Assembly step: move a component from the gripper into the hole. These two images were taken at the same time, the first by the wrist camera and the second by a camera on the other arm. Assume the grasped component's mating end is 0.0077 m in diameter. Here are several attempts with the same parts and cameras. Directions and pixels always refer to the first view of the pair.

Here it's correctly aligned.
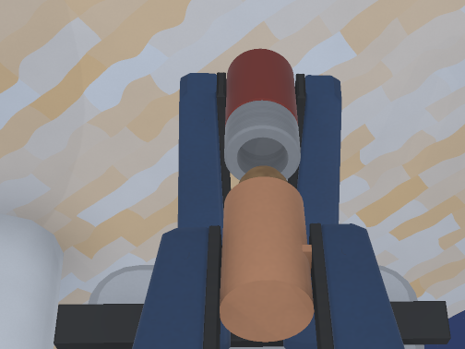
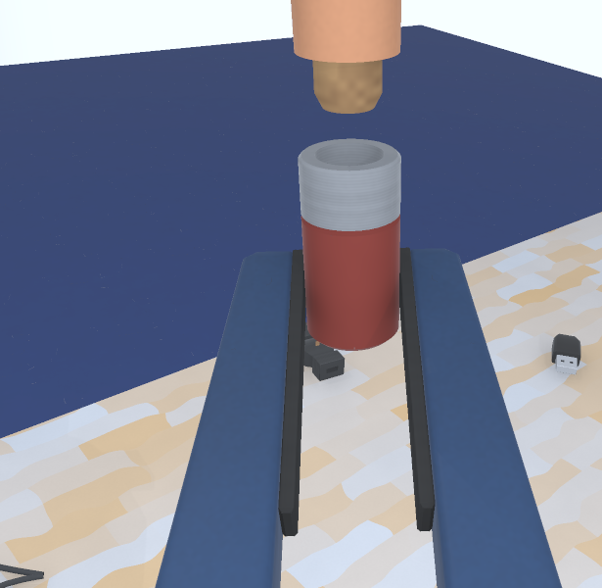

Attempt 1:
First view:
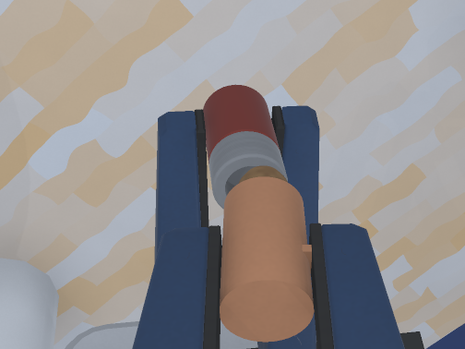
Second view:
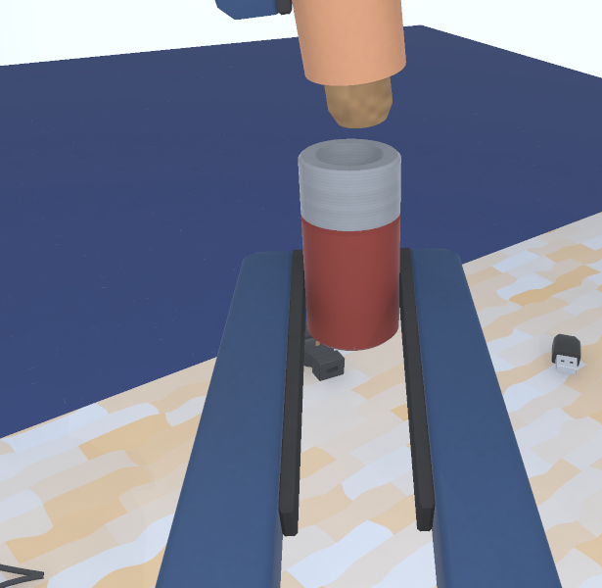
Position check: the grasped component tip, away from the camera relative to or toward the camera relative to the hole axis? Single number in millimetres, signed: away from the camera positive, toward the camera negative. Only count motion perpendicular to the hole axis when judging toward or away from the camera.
-3.0
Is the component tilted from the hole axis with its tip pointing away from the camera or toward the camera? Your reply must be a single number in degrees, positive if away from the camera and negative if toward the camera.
-4
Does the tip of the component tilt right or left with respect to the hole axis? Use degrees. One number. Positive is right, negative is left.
+7

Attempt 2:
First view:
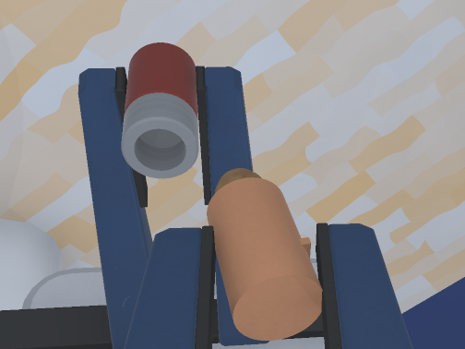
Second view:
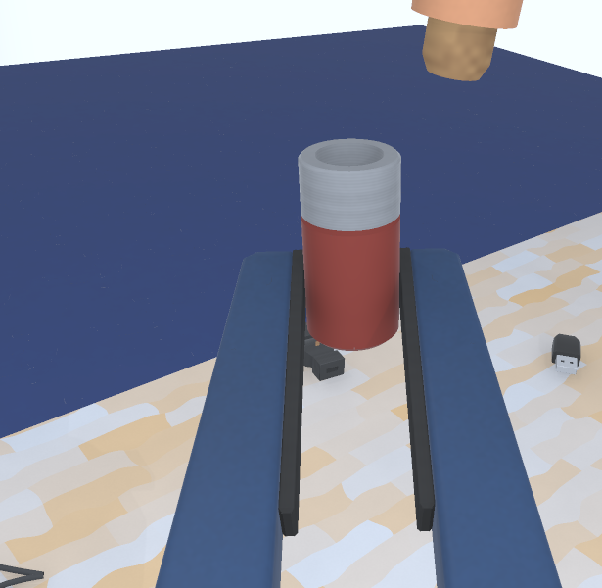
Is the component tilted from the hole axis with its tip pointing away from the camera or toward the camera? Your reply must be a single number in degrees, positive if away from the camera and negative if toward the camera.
+1
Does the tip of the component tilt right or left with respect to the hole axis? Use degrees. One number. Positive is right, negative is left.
-9
